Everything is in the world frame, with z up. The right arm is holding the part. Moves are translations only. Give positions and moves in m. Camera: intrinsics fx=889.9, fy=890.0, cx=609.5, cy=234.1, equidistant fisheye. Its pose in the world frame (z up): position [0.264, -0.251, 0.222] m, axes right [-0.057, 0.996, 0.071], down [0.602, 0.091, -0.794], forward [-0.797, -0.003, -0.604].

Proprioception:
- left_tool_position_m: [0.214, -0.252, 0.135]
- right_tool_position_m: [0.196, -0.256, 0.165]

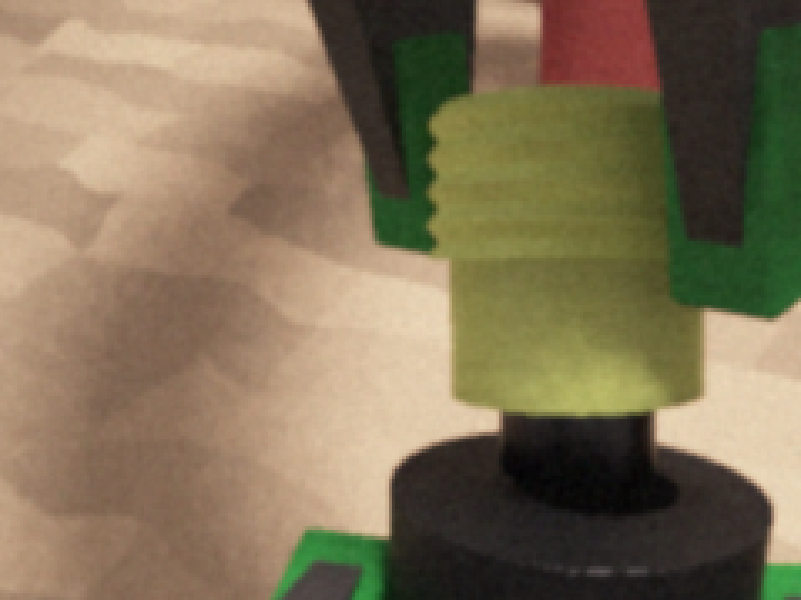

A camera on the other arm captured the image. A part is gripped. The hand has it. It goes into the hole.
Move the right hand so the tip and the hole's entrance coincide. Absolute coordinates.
[0.197, -0.254, 0.164]
